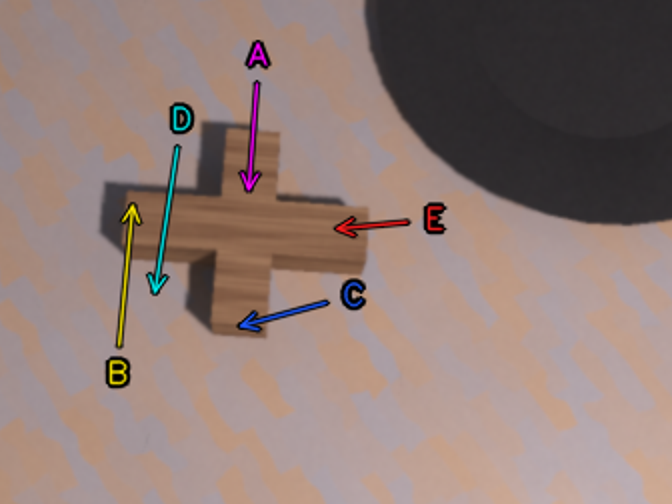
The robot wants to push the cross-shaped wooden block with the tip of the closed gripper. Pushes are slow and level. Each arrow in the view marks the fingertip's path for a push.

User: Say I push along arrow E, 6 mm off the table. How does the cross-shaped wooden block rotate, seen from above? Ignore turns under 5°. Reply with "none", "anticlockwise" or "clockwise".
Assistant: none
